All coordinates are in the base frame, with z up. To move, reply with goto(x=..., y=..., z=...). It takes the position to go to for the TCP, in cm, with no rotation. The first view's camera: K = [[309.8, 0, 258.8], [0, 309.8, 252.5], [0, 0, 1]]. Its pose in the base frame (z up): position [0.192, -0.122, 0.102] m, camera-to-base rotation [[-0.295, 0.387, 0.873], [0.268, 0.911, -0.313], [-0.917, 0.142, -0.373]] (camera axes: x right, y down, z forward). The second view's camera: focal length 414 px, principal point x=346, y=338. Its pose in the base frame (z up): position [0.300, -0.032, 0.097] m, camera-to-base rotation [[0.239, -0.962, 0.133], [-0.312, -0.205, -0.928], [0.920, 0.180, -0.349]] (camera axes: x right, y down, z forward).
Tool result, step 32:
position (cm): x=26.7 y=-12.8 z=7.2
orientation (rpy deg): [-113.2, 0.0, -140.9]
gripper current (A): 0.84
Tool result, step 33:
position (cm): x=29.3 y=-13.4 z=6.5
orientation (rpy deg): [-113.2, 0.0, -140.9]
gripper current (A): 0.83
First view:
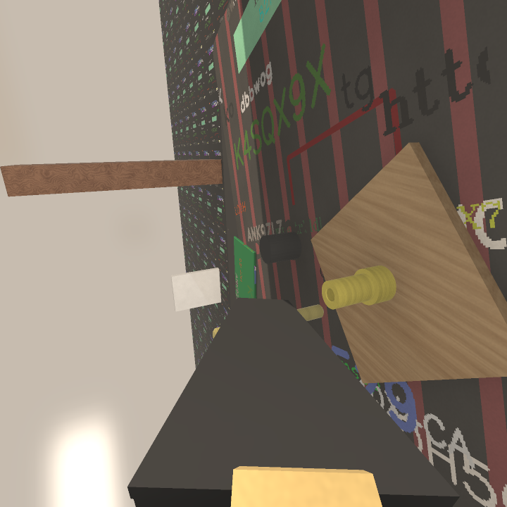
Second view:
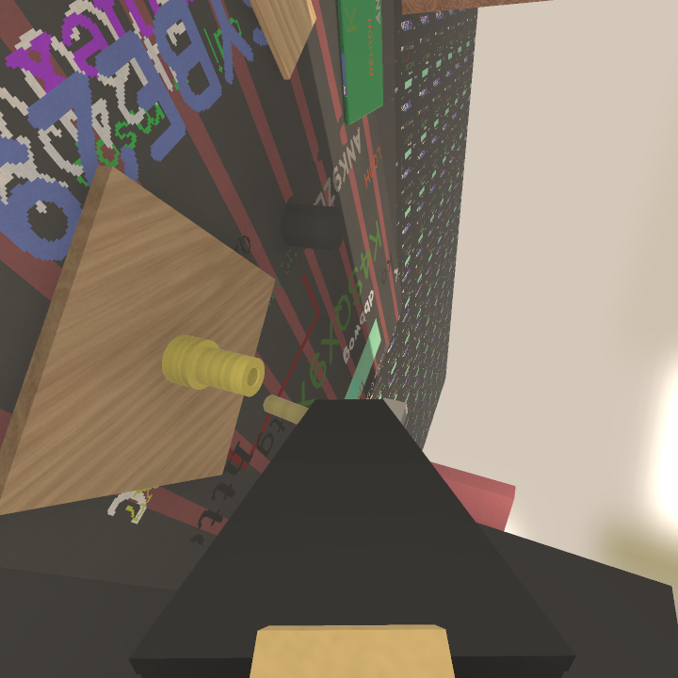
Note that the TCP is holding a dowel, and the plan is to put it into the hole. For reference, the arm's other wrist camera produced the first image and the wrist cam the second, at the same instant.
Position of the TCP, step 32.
x=26.7 y=-12.8 z=7.2
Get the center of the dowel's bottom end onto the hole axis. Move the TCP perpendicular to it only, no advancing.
goto(x=29.8, y=-14.0, z=6.5)
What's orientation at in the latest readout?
[-113.2, 0.0, -140.9]
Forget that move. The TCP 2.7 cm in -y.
goto(x=29.3, y=-16.1, z=6.5)
